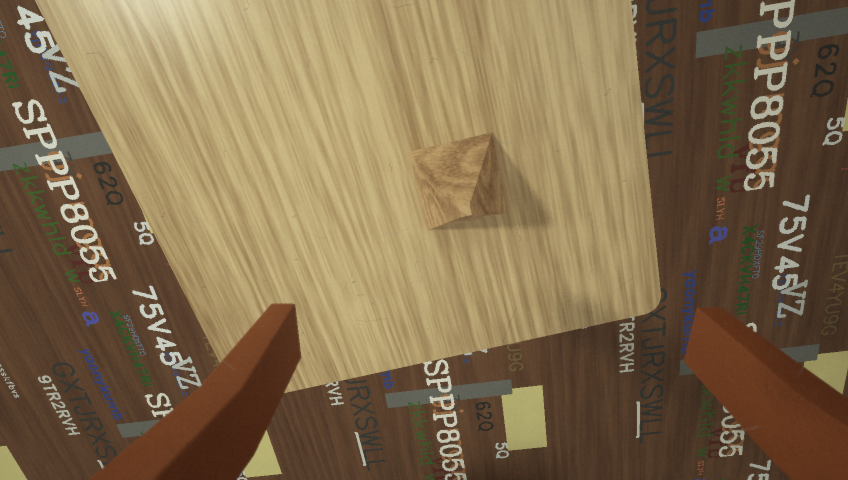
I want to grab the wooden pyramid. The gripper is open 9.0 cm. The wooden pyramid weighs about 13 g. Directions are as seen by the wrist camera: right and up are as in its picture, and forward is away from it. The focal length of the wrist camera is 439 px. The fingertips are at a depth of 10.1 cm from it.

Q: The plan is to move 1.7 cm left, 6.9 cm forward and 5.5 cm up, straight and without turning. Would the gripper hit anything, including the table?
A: No

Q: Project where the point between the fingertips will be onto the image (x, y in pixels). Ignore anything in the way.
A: (419, 155)

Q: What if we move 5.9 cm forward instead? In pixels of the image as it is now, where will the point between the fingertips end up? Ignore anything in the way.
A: (467, 299)

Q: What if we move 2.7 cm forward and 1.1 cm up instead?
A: (477, 276)

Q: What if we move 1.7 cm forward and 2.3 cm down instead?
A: (482, 404)

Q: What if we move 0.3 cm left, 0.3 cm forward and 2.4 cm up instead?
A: (479, 228)

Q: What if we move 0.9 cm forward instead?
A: (486, 327)
